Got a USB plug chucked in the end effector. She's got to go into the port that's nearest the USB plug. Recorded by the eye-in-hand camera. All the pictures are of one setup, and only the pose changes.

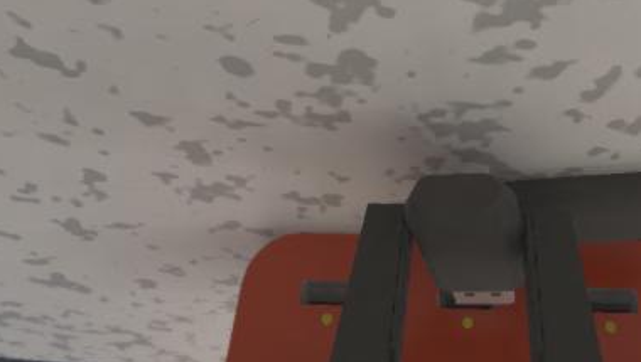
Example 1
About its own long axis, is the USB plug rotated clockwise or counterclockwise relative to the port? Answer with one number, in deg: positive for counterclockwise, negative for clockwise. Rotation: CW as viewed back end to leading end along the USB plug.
0

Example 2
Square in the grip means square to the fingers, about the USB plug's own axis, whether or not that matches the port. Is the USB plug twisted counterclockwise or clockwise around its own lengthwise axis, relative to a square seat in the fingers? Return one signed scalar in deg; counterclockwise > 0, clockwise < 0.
0
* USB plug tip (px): [485, 292]
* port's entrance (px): [467, 296]
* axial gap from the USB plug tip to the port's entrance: 3 mm

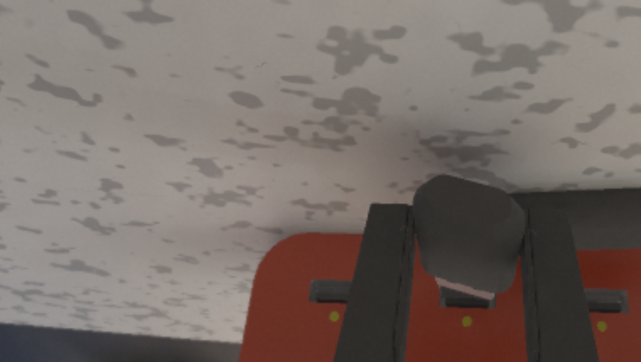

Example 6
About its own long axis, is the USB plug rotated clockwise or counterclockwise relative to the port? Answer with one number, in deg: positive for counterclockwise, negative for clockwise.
-14

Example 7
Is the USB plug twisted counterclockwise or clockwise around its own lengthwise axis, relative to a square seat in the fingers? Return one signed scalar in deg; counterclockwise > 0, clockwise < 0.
-14

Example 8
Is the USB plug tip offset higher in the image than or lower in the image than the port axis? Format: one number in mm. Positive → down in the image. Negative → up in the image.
0

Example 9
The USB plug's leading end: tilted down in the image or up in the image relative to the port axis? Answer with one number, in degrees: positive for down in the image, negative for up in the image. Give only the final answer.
0
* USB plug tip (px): [466, 281]
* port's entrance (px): [467, 296]

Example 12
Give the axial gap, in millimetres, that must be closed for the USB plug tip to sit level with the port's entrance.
Can't tell exactly from nearly end-on: probably 9 to 28 mm. A look from the side would settle it.

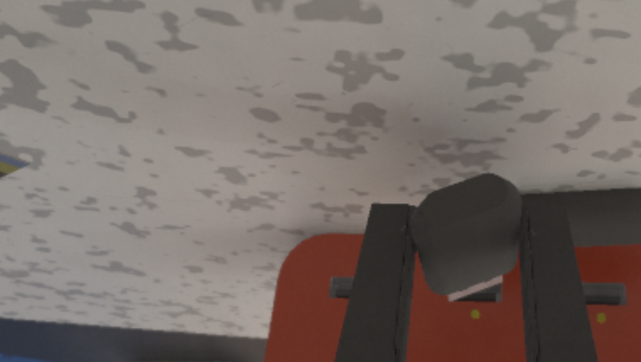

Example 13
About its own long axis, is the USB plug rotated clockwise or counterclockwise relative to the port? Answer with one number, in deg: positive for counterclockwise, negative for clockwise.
21

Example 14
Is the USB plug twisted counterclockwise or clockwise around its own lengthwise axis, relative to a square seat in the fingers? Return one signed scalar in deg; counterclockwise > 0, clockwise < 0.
21

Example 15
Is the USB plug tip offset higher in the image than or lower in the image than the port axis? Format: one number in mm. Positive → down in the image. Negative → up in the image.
4

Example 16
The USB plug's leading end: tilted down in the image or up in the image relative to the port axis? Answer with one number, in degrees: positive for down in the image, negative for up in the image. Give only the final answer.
0
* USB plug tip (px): [472, 281]
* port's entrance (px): [475, 290]

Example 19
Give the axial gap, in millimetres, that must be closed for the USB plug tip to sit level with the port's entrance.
Can't tell exactly from nearly end-on: probably 21 to 41 mm. A look from the side would settle it.

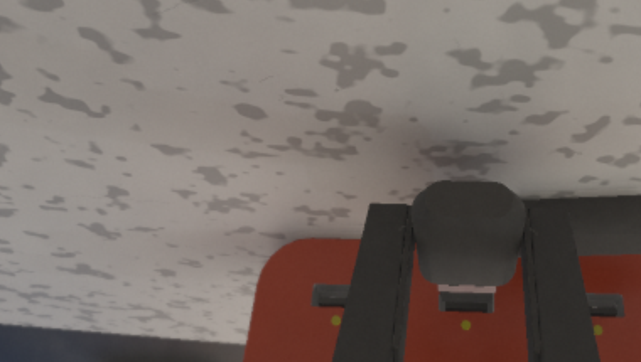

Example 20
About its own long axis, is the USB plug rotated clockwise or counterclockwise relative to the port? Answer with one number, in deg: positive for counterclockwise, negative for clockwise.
0

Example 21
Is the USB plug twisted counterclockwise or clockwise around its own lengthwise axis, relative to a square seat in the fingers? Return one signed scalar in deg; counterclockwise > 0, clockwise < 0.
0

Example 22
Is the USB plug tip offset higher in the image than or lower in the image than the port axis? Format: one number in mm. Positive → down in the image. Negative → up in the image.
0

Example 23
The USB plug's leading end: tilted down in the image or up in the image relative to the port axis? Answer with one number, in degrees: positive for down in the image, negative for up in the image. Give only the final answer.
0
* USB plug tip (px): [466, 281]
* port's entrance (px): [466, 300]

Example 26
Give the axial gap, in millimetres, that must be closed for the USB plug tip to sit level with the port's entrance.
Can't tell exactly from nearly end-on: probably 13 to 32 mm. A look from the side would settle it.

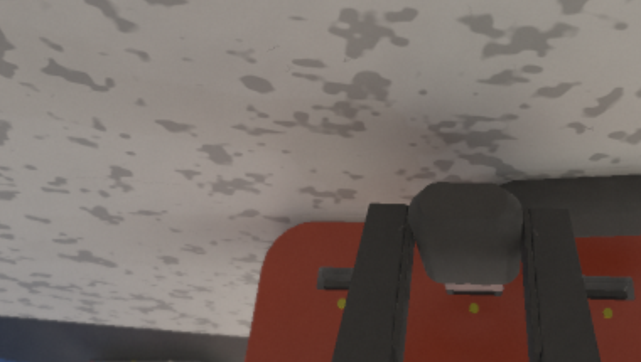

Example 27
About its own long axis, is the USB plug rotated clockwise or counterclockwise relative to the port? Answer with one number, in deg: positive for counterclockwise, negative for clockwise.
0

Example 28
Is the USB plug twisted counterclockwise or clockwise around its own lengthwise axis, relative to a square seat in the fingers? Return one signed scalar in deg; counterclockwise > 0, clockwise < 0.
0

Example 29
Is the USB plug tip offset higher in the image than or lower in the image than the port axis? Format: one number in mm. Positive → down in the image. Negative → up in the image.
2

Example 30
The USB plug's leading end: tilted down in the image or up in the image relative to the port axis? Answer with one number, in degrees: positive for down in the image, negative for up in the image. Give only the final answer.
-1
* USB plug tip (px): [474, 279]
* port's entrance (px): [474, 283]
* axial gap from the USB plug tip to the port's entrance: 11 mm

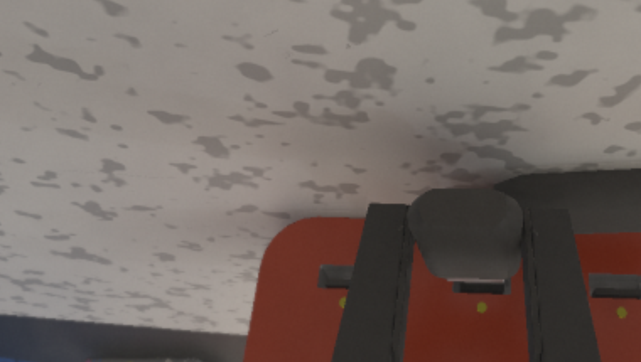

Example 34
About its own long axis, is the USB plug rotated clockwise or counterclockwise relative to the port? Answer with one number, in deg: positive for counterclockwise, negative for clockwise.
0

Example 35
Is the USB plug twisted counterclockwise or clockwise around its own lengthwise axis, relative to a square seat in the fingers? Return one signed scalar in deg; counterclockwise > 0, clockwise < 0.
0

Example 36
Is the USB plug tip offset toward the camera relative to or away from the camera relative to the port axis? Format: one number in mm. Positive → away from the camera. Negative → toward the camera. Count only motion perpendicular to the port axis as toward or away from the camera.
1

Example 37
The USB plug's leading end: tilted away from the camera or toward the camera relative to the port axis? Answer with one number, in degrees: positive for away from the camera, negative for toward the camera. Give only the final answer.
4
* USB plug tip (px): [475, 270]
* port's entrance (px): [481, 281]

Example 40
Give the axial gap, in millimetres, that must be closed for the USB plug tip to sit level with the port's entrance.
Can't tell exactly from nearly end-on: probably 1 to 19 mm. A look from the side would settle it.

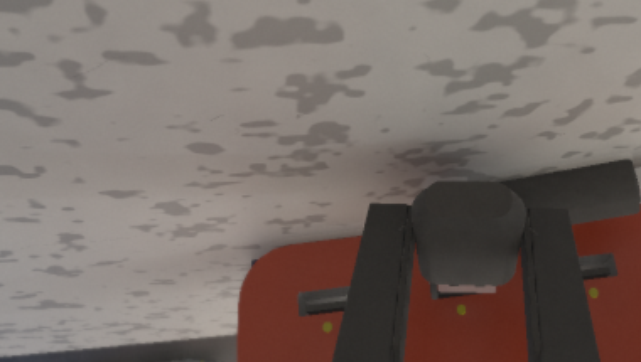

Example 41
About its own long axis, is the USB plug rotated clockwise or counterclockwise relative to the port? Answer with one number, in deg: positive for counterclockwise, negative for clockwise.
-8

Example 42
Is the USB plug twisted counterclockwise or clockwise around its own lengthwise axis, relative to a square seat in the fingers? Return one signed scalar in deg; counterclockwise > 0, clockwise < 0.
1

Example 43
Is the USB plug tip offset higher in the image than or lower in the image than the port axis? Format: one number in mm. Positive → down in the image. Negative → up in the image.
1

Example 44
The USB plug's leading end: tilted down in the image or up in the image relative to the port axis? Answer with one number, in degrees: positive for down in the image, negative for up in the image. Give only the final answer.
6
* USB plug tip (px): [466, 281]
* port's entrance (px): [458, 284]

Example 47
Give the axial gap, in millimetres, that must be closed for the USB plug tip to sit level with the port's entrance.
Can't tell exactly from nearly end-on: probably 6 to 25 mm. A look from the side would settle it.

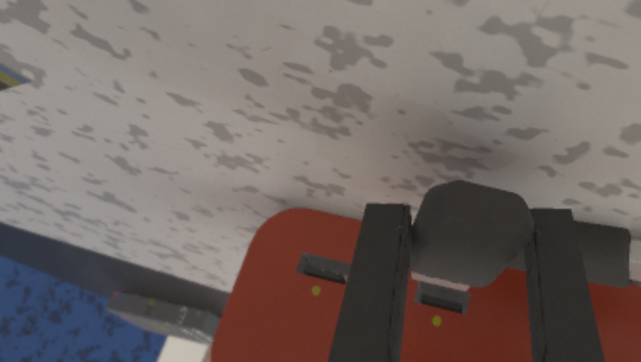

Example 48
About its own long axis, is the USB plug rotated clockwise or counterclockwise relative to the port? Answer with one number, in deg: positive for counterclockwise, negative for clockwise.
3

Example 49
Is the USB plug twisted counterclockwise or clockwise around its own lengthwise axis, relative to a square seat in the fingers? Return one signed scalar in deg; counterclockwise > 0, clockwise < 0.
-9

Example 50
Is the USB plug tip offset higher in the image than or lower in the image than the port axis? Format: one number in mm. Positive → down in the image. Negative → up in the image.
0

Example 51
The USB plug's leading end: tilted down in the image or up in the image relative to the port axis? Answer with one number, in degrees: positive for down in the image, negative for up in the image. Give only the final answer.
-3
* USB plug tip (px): [440, 274]
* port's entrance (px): [442, 297]

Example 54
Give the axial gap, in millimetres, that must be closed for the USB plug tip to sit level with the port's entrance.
Can't tell exactly from nearly end-on: probably 17 to 36 mm. A look from the side would settle it.
